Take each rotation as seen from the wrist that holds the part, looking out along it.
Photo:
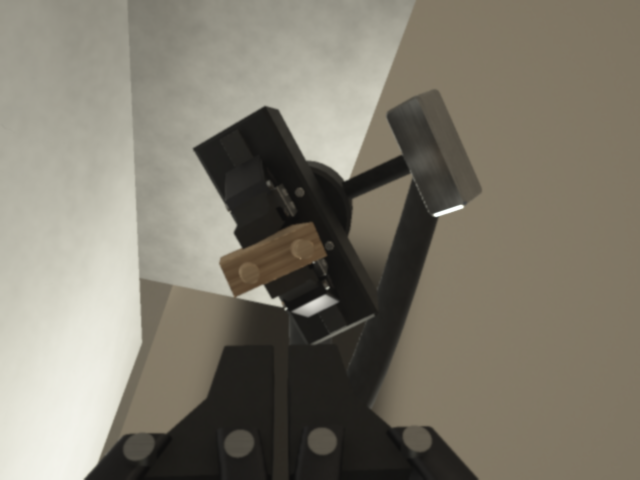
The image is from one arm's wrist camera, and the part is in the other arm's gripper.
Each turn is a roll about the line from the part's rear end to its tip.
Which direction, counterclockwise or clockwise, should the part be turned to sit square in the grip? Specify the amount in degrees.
clockwise, 6 deg
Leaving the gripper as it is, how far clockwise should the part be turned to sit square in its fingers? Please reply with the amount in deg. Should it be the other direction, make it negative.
6
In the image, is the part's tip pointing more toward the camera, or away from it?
toward
